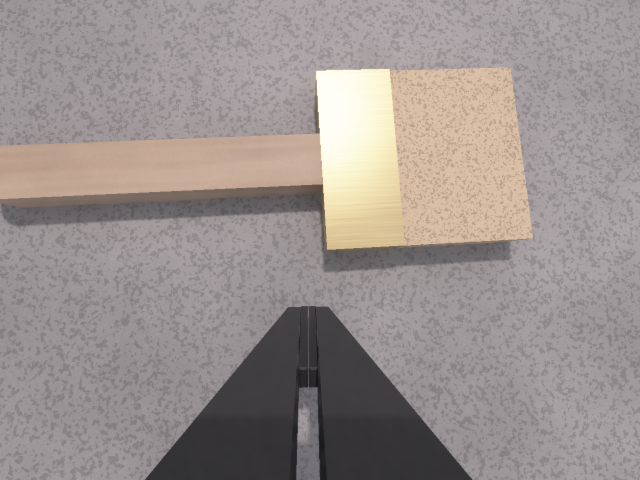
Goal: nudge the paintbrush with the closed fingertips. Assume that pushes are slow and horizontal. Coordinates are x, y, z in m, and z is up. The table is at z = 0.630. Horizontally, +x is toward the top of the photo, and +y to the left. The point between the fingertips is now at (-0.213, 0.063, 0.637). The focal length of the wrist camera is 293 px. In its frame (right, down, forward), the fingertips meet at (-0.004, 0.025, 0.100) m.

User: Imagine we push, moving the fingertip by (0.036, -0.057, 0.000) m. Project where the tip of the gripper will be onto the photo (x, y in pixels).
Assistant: (465, 212)

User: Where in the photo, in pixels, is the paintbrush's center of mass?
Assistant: (328, 164)

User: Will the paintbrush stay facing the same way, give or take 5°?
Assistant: No
